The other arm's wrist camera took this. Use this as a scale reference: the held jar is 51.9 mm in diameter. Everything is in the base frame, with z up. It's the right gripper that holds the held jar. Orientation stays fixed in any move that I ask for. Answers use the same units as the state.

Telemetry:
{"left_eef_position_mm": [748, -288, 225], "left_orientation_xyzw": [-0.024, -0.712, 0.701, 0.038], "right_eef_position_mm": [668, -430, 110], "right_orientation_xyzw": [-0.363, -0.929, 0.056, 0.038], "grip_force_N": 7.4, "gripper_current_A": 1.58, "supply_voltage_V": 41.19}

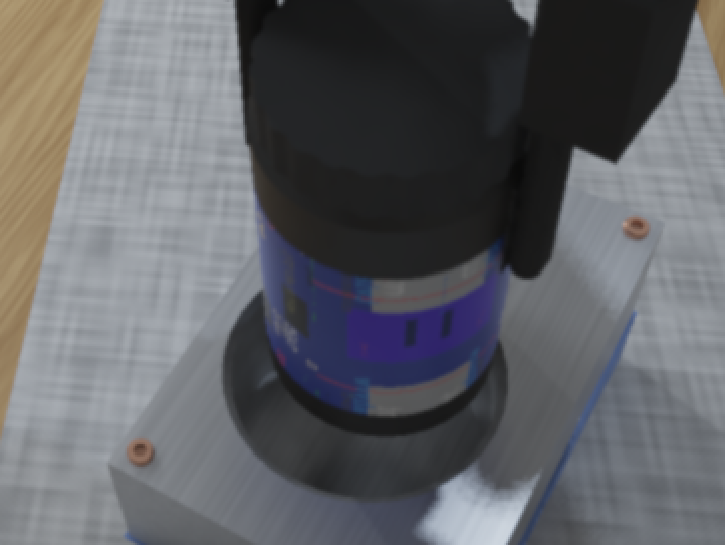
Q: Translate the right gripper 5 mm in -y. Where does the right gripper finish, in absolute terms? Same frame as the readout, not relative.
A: [668, -435, 110]
